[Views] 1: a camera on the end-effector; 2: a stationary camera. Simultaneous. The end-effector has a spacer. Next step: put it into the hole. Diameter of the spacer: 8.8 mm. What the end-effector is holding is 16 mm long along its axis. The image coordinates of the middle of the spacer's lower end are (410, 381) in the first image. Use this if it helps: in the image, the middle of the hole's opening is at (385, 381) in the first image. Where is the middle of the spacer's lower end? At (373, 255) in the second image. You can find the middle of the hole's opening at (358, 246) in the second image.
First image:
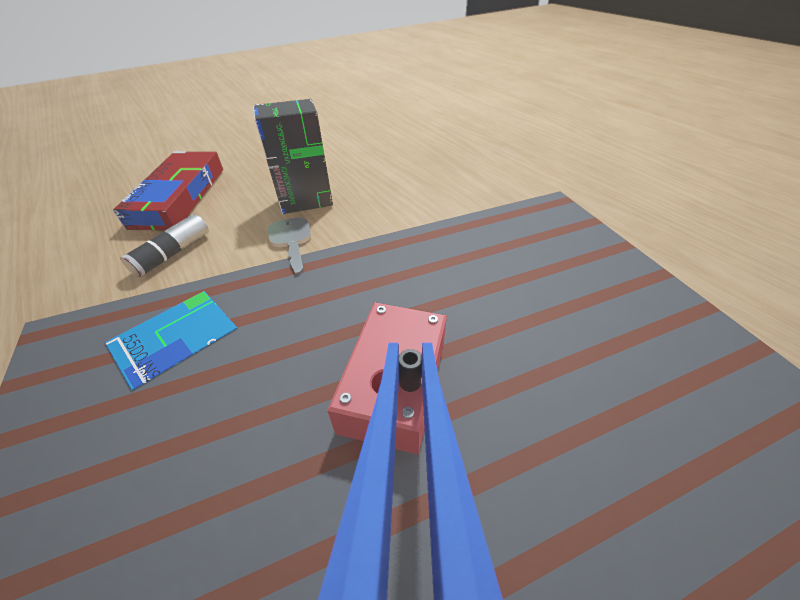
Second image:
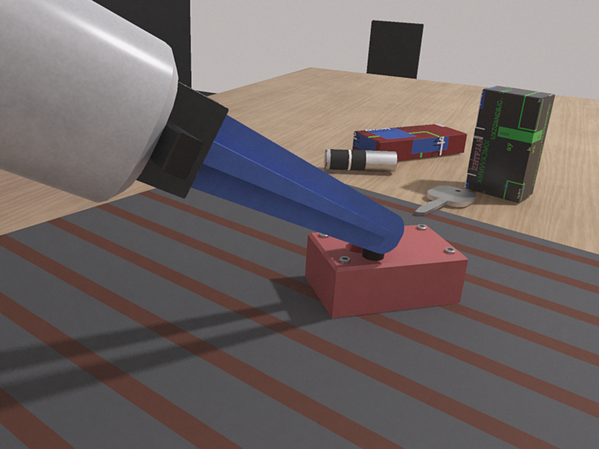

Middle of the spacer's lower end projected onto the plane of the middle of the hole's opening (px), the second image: (373, 256)
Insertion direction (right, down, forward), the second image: [-0.05, 0.92, 0.39]
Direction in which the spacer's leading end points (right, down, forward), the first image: [0.00, 0.69, 0.73]

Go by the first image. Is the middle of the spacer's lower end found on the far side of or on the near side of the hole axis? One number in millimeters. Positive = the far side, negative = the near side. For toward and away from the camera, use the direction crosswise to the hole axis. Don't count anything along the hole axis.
-1

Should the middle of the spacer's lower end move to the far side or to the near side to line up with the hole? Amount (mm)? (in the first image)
1 mm to the far side
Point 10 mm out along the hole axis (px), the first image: (384, 367)
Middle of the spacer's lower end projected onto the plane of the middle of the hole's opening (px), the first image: (410, 382)
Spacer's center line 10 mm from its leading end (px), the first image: (410, 367)
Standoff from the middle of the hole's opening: 0 mm

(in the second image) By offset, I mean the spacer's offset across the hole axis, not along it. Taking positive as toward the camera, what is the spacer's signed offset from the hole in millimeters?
+8 mm

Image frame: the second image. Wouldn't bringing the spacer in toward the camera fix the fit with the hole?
No
